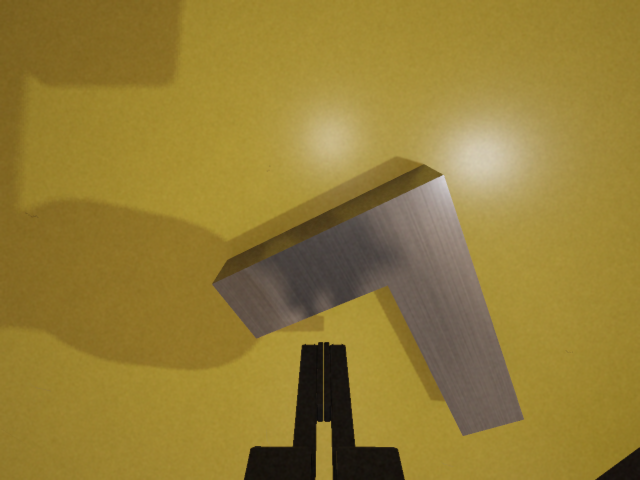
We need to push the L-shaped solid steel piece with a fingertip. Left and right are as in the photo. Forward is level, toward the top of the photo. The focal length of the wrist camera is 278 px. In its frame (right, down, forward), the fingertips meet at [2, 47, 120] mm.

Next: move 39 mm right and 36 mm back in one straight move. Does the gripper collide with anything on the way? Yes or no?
No

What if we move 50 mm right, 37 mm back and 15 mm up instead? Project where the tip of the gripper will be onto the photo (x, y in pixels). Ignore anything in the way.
[437, 438]

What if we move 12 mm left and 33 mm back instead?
[297, 399]

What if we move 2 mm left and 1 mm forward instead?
[319, 348]

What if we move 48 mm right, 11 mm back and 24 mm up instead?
[453, 423]

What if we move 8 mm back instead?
[323, 362]

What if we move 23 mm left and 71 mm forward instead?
[254, 189]
